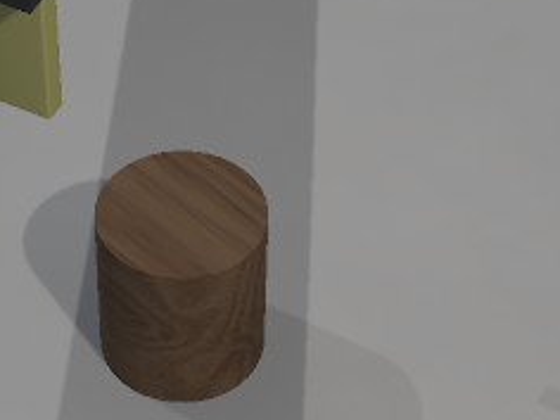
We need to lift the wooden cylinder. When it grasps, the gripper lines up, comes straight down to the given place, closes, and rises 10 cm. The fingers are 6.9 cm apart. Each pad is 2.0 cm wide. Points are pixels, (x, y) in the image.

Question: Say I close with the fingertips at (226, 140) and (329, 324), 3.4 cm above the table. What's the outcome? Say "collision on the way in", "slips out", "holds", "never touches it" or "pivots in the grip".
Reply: slips out
